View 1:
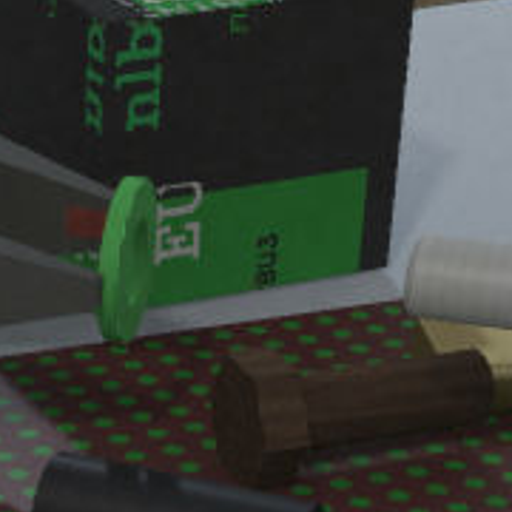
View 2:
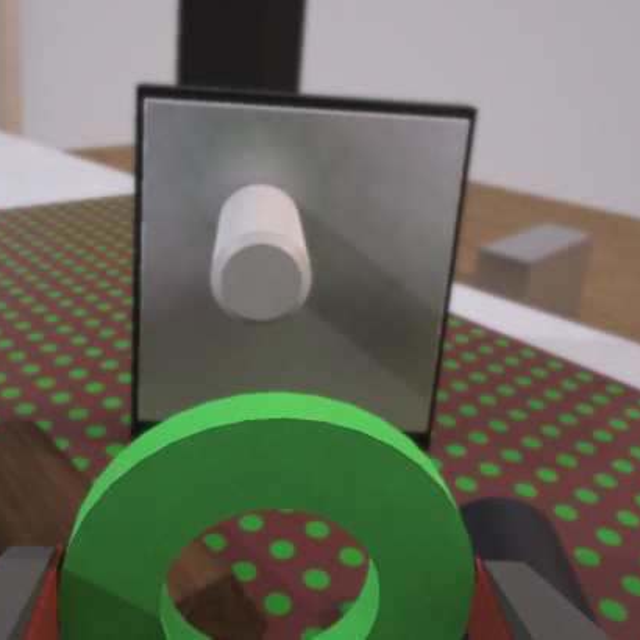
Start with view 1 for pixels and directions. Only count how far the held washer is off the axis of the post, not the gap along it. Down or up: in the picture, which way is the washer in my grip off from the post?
down

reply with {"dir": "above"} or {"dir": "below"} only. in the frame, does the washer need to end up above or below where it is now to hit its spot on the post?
{"dir": "above"}

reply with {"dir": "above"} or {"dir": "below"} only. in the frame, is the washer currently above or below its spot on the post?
{"dir": "below"}

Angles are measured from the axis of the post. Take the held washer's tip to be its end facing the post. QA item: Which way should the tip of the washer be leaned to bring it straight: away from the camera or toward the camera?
The tip should be leaned 2° toward the camera.

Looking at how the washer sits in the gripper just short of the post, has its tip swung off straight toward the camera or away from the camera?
Its tip has swung 2° away from the camera.

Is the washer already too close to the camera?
No

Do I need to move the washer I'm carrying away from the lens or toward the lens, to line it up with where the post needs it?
I need to move it toward the lens.
